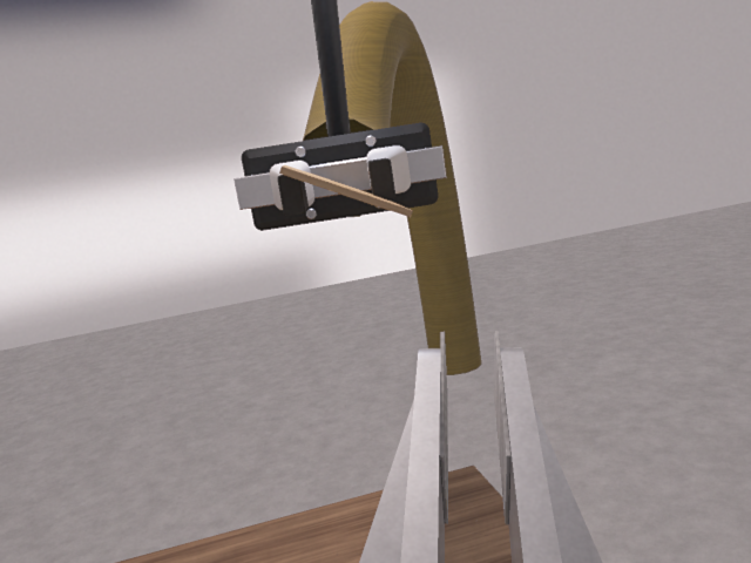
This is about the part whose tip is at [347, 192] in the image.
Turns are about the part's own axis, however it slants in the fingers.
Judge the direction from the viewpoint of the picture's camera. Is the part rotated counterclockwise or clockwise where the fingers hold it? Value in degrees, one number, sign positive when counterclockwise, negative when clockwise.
-28
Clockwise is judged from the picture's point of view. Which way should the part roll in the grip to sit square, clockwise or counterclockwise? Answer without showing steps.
counterclockwise
